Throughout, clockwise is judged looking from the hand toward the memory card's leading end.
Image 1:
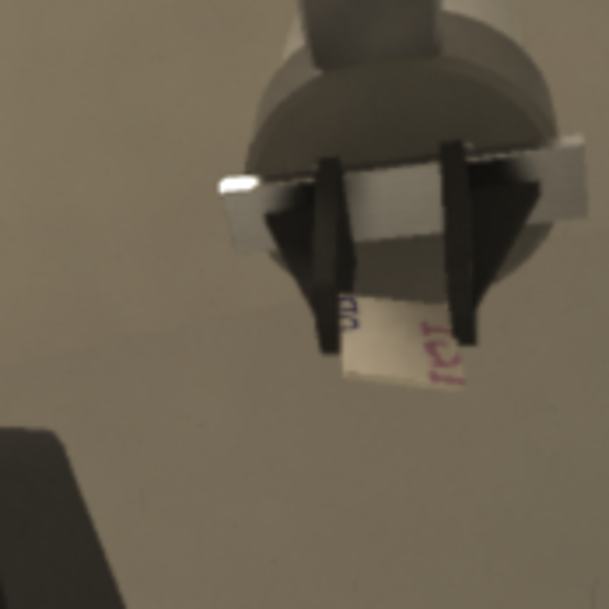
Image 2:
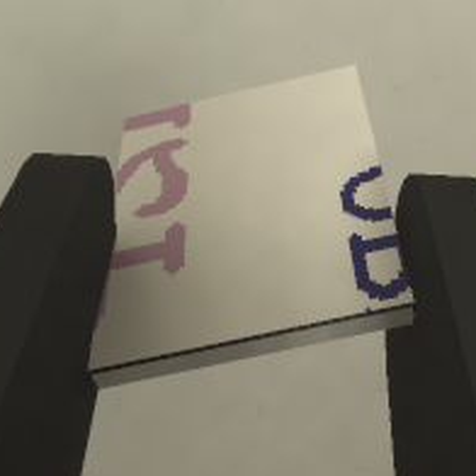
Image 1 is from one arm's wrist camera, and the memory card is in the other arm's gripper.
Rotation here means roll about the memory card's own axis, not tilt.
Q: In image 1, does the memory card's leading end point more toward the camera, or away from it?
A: Toward
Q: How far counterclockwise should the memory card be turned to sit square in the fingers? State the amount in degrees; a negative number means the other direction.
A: -17
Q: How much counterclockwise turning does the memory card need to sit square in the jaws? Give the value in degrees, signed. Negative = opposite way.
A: -17
